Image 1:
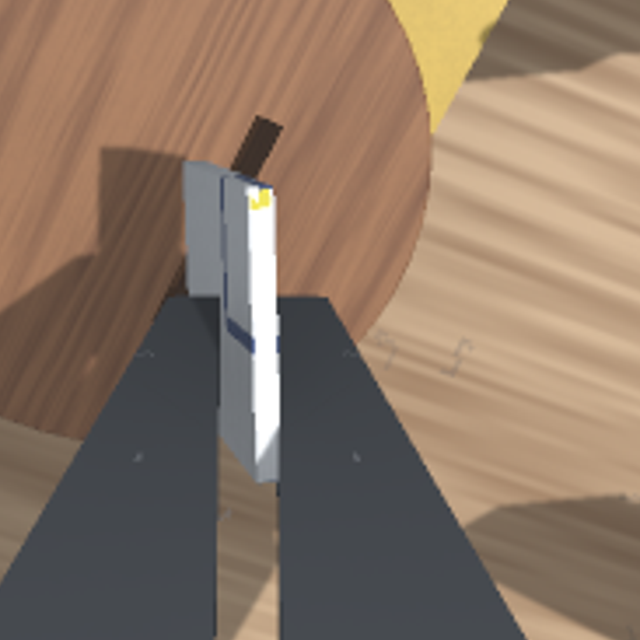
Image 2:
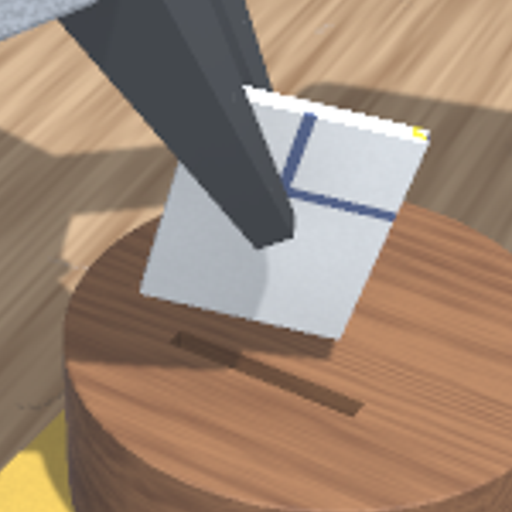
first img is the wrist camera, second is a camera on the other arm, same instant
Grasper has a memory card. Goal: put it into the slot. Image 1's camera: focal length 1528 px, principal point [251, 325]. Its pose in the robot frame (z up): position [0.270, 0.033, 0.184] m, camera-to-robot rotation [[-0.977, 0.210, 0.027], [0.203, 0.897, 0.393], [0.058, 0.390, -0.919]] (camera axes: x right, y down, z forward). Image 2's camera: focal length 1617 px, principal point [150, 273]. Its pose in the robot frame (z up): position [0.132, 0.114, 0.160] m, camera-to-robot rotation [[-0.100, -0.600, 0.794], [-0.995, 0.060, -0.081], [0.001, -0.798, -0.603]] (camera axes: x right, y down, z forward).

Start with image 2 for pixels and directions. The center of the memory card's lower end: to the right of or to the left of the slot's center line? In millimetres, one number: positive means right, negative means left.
-3.2
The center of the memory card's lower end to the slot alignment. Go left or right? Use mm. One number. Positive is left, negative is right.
-3.2
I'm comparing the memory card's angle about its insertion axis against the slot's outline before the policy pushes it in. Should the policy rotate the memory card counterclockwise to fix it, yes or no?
No.
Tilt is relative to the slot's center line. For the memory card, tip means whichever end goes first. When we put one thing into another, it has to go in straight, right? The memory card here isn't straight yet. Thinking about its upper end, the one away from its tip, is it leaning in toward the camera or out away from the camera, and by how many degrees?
In toward the camera, 9 degrees.
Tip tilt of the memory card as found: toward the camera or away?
As found, the tip is tilted 9° away from the camera.
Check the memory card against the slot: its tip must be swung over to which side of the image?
Right
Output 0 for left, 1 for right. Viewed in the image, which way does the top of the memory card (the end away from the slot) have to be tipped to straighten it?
0
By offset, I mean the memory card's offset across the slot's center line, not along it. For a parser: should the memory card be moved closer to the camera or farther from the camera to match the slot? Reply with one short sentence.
It should be moved closer to the camera.
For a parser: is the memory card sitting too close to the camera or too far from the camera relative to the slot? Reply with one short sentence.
It is too far from the camera.
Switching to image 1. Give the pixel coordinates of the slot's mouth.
[216, 226]
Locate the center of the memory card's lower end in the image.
[197, 281]
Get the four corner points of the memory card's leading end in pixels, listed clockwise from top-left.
[182, 161], [203, 160], [212, 397], [192, 399]
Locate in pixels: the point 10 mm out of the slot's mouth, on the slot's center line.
[219, 260]
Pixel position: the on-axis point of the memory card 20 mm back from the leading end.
[236, 313]
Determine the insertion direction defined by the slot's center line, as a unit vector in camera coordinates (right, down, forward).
[-0.06, -0.39, 0.92]
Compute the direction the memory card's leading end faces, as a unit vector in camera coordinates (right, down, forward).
[-0.20, -0.17, 0.96]
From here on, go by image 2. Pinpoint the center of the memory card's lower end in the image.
[240, 311]
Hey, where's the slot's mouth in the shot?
[264, 372]
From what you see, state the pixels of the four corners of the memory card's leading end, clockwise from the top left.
[141, 281], [339, 328], [338, 341], [139, 294]
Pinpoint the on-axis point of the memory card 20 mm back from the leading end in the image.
[285, 191]
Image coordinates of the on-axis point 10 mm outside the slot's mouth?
[268, 306]
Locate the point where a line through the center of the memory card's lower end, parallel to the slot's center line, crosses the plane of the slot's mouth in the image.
[238, 359]
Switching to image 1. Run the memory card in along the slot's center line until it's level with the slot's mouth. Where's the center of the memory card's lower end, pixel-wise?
[195, 255]
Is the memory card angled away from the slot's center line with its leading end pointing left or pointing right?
left
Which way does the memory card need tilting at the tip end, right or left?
Right
